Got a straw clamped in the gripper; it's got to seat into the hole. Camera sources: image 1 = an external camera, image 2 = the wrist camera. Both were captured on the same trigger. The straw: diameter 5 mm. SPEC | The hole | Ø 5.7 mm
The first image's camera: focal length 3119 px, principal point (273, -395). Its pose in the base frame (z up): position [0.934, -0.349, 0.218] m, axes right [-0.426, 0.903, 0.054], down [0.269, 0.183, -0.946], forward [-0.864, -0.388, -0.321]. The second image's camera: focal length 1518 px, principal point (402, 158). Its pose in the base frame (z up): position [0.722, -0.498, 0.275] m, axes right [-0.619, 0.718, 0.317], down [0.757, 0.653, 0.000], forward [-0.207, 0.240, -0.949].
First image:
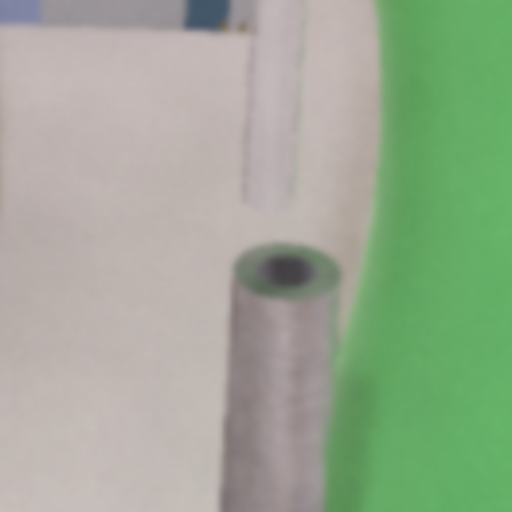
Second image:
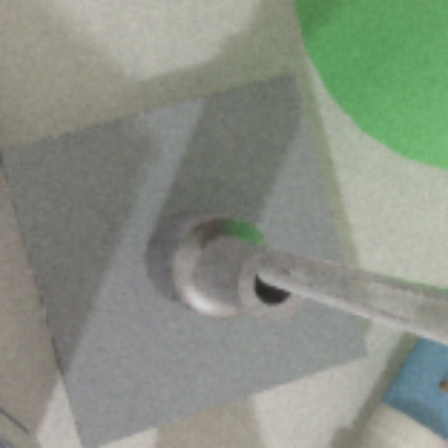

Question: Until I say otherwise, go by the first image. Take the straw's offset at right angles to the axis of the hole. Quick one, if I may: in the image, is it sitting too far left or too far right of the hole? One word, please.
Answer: left

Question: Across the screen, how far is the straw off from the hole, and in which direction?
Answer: 2.1 mm to the left

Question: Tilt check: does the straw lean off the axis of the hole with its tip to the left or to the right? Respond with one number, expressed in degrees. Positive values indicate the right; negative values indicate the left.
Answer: 0

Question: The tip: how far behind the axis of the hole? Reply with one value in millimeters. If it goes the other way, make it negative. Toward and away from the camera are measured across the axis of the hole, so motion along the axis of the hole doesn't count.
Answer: 2.4

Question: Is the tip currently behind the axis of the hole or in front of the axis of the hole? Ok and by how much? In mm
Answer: Behind, 2.4 mm
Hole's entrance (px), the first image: (286, 271)
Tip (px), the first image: (268, 199)
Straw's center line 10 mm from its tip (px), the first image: (273, 102)
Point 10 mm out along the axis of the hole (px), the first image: (293, 174)
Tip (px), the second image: (274, 267)
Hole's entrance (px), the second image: (273, 284)
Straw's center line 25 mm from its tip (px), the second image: (323, 281)
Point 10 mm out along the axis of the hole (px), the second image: (291, 290)
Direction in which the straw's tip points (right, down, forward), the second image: [-0.32, 0.00, 0.95]
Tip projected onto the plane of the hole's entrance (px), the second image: (264, 264)
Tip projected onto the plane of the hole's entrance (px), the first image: (264, 256)

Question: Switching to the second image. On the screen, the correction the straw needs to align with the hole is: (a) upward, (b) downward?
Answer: (b) downward

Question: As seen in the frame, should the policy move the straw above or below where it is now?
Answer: Below
